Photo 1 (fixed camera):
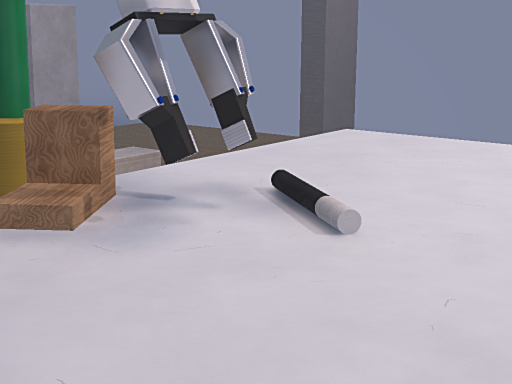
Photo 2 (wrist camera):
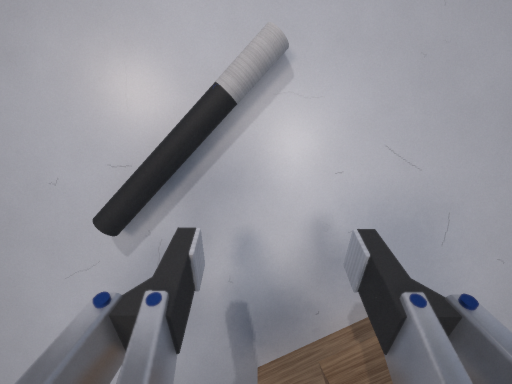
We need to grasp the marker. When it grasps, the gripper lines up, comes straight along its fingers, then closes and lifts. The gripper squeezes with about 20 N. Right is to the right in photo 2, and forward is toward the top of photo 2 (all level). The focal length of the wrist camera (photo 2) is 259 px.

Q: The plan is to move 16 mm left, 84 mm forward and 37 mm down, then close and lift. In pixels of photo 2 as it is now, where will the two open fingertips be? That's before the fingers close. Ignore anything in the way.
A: (183, 72) and (300, 73)

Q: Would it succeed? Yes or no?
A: Yes

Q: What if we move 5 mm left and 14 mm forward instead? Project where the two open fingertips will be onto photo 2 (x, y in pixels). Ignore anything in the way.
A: (190, 213) and (336, 215)
